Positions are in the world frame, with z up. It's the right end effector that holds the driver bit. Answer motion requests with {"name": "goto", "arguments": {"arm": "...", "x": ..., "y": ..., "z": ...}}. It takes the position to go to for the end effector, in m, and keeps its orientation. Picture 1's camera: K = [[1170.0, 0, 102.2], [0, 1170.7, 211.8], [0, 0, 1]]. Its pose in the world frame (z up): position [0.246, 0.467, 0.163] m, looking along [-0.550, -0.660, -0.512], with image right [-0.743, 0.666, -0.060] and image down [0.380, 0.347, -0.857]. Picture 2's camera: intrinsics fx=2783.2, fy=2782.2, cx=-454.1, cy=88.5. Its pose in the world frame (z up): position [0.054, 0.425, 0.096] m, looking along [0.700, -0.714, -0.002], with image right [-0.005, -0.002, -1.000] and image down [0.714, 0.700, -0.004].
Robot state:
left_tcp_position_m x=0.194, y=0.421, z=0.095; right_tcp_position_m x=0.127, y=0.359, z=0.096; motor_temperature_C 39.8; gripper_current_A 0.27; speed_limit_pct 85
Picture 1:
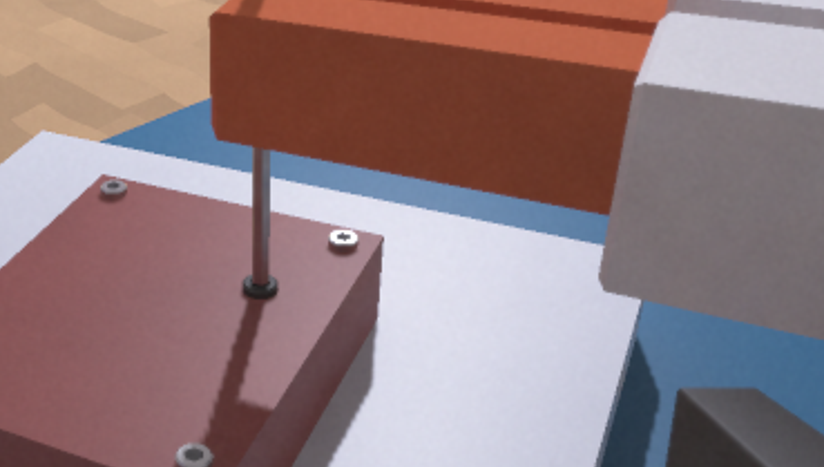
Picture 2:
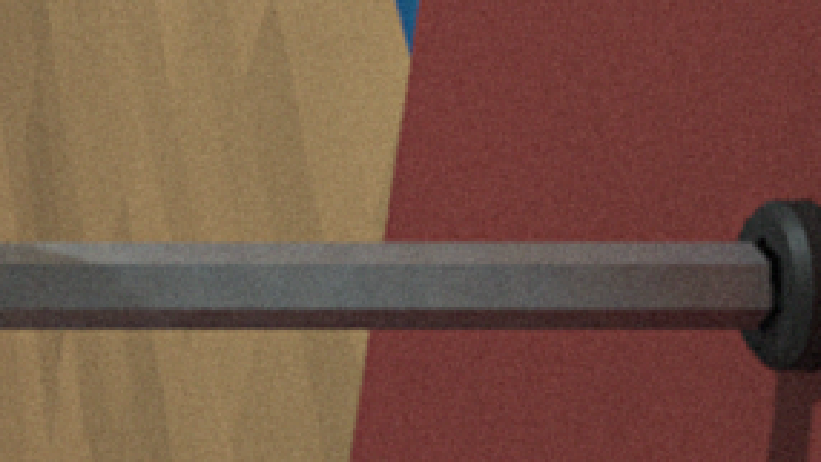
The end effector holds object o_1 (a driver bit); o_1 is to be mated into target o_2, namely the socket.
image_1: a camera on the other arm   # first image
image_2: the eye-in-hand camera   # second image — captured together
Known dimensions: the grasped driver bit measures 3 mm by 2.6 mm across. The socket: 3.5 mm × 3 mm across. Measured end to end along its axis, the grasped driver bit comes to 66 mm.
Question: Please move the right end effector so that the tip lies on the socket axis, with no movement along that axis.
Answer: {"name": "goto", "arguments": {"arm": "right", "x": 0.127, "y": 0.359, "z": 0.096}}
